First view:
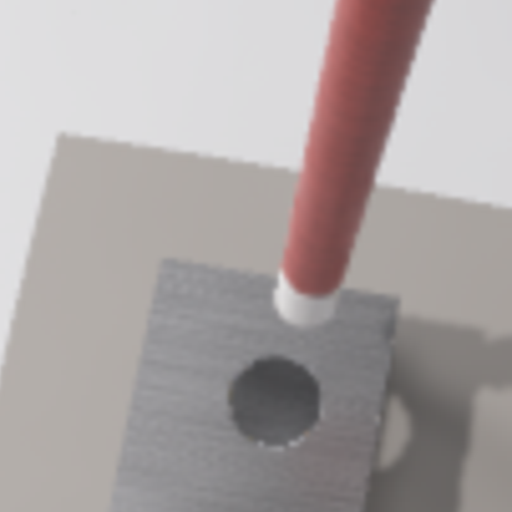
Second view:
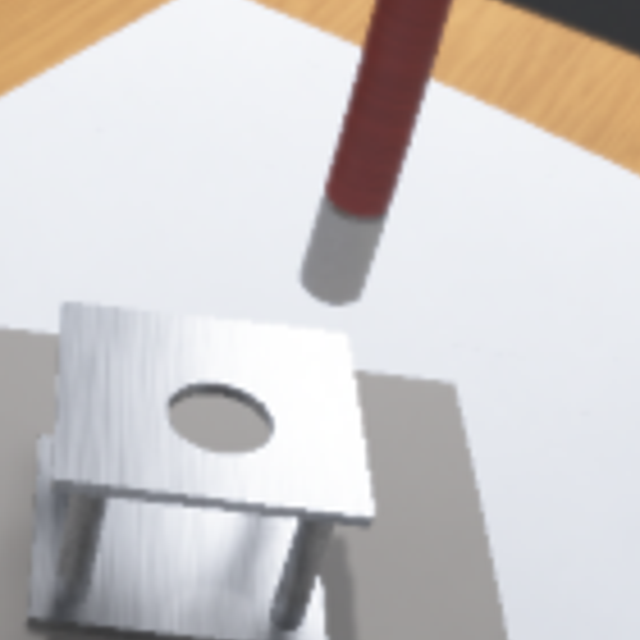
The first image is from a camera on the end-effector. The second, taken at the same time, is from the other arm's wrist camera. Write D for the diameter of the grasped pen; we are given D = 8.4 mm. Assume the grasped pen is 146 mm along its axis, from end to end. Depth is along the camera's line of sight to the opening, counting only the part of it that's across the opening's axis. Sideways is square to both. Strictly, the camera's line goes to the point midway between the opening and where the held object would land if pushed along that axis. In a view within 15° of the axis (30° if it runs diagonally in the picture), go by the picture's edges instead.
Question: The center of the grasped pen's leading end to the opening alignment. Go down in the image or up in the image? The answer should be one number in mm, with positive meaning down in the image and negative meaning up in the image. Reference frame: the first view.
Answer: +8.4
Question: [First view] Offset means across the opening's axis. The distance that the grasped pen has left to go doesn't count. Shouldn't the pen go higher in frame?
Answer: No
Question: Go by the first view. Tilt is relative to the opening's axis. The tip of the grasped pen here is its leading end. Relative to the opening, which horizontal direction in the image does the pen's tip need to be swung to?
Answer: Right
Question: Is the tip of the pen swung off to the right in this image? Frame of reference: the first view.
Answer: No.
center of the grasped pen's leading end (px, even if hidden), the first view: (305, 300)
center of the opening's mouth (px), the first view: (276, 400)
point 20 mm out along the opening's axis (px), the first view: (271, 367)
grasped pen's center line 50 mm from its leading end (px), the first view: (340, 163)
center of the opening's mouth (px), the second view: (220, 417)
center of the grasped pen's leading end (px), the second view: (329, 288)
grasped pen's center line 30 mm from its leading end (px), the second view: (389, 86)
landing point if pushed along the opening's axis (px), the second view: (288, 441)
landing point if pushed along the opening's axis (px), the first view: (307, 347)
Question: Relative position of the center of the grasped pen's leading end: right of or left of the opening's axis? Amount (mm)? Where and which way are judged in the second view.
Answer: right, 9.5 mm
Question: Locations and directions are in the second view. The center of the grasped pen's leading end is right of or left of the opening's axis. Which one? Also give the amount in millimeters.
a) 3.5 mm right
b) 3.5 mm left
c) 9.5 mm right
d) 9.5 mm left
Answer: c
